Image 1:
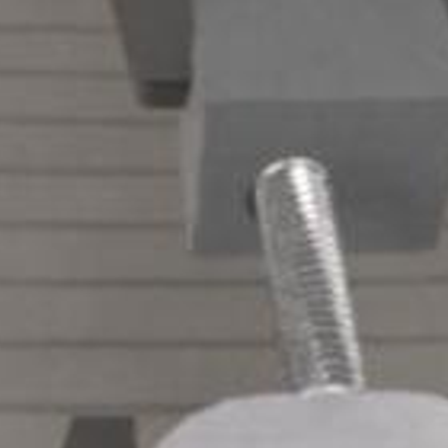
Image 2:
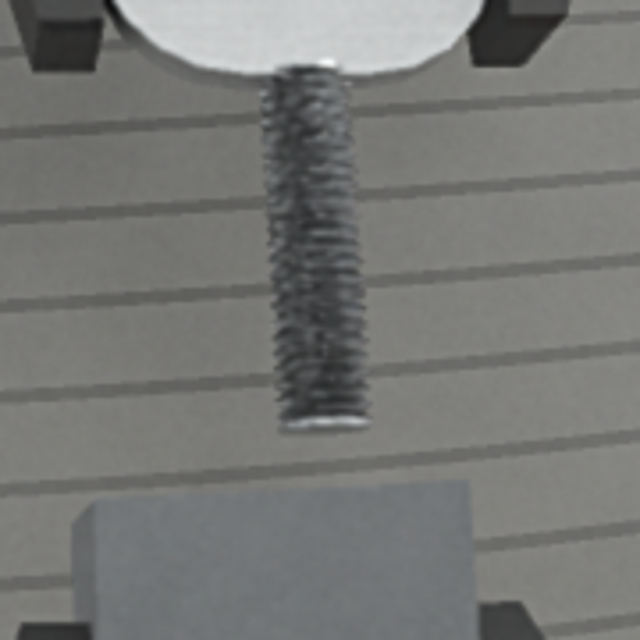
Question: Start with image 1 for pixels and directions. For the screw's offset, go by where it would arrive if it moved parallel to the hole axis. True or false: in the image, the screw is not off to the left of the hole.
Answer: True
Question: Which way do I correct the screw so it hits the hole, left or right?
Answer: left
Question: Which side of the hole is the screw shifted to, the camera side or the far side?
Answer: The camera side, 7.2 mm.
